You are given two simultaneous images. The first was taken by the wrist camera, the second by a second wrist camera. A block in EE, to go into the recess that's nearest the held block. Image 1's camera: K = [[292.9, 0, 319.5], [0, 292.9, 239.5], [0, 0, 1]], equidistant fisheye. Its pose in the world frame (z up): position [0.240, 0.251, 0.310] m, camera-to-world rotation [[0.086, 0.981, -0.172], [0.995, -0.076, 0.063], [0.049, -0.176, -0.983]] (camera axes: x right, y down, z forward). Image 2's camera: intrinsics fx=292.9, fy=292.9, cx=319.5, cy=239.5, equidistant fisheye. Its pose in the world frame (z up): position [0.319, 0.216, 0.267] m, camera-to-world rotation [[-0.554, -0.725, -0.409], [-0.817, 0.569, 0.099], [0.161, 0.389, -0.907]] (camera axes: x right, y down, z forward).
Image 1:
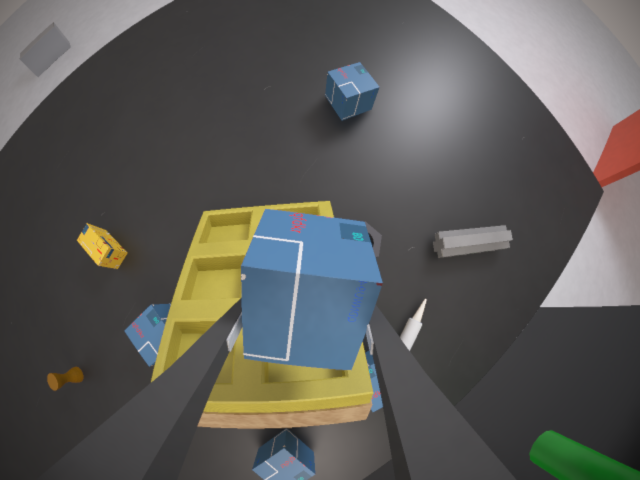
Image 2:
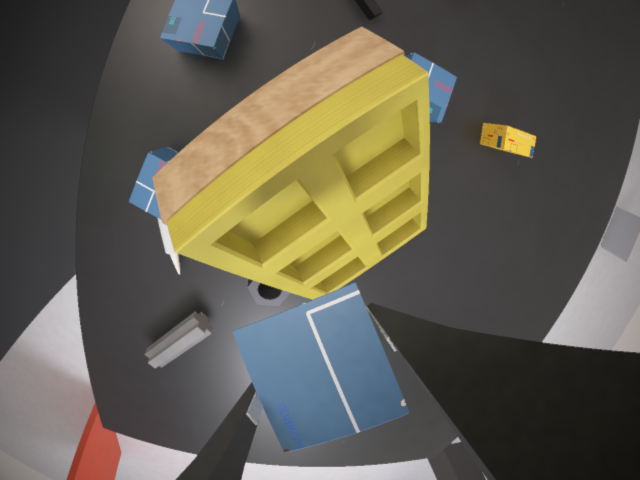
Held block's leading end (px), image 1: (300, 327)
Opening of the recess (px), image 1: (302, 345)
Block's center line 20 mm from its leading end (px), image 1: (305, 295)
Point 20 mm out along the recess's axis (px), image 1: (299, 327)
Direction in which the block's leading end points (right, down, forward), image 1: [-0.14, 0.87, 0.48]
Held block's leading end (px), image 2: (304, 307)
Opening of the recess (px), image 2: (277, 230)
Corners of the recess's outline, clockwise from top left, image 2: (214, 244), (297, 182), (328, 220), (263, 266)
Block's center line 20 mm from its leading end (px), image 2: (323, 353)
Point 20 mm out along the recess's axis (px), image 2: (294, 261)
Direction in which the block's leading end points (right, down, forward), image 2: [-0.37, -0.89, 0.25]
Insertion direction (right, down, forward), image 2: [-0.49, -0.77, 0.42]
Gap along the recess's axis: 46.8 mm
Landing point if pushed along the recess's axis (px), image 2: (257, 219)
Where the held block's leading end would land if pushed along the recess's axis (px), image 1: (306, 370)

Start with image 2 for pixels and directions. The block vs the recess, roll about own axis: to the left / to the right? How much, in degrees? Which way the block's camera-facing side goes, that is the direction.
6° right

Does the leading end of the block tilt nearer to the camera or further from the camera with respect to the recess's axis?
Nearer

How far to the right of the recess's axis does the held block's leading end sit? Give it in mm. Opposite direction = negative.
-6.0

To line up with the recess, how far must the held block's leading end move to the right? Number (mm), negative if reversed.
6.0

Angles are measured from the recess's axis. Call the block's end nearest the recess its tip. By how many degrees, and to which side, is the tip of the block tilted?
8° to the right

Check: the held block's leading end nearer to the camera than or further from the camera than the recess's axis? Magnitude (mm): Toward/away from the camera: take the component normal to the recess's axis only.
17.6 mm nearer

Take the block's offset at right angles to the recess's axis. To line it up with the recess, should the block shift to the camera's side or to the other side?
the other side
